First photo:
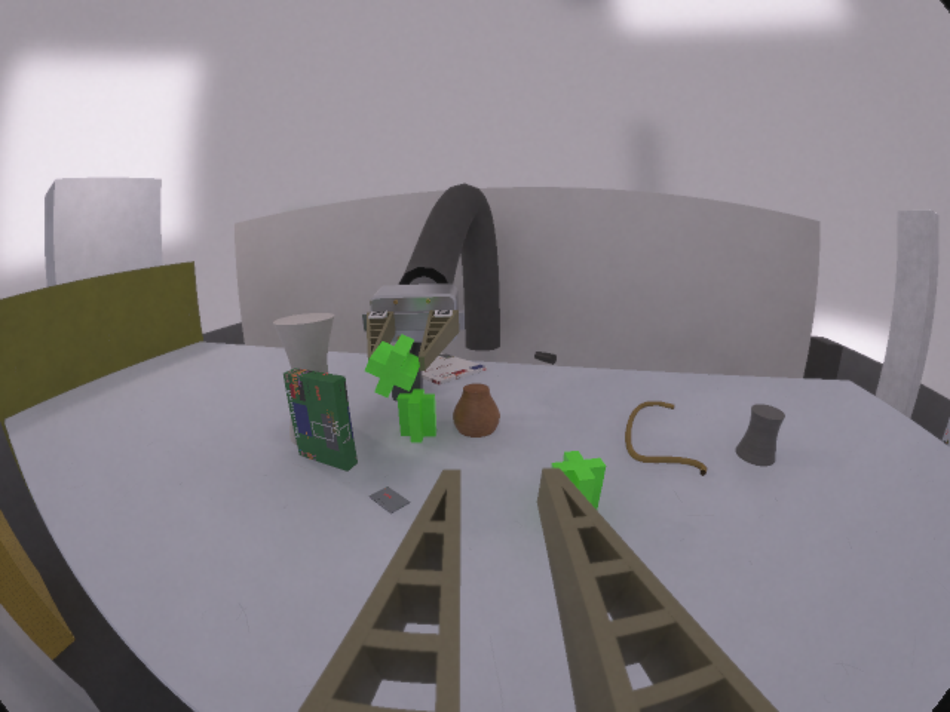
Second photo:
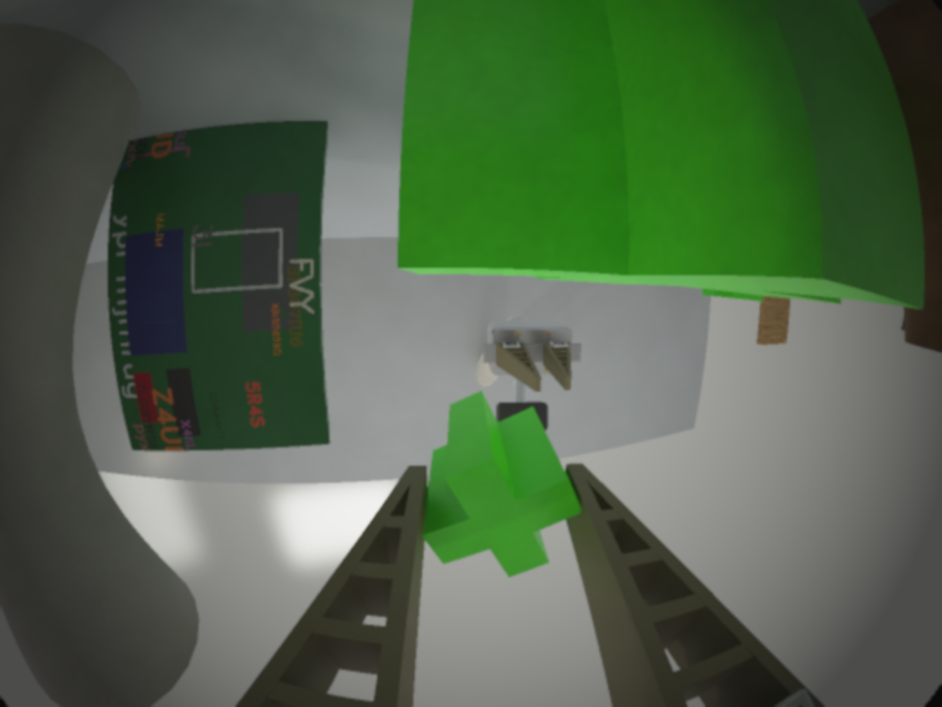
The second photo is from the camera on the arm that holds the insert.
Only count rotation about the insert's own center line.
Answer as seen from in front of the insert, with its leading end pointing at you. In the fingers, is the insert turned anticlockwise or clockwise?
Clockwise
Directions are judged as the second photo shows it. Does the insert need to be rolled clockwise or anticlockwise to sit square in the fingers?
Clockwise
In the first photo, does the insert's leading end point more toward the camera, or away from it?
Toward
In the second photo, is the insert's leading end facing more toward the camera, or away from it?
Away
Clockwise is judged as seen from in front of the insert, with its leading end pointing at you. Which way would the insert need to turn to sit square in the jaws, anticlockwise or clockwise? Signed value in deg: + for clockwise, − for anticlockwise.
-26
